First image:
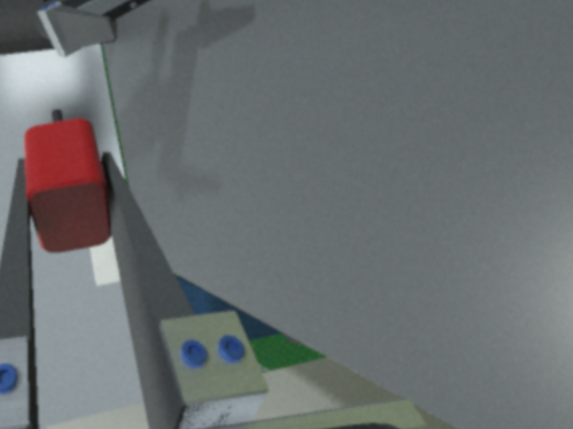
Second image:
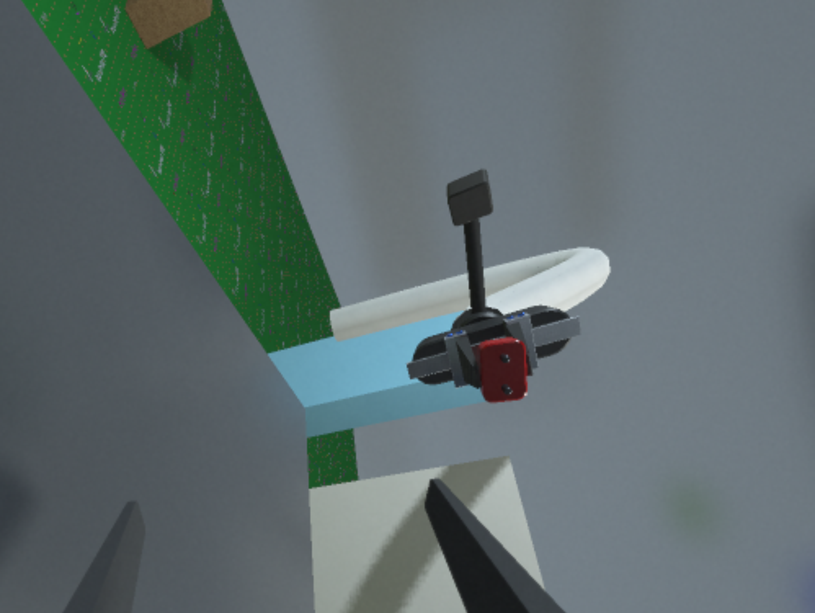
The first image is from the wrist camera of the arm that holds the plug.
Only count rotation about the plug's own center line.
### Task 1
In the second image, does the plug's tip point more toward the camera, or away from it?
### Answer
Toward
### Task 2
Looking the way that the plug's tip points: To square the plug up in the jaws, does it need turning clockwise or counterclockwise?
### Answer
Clockwise
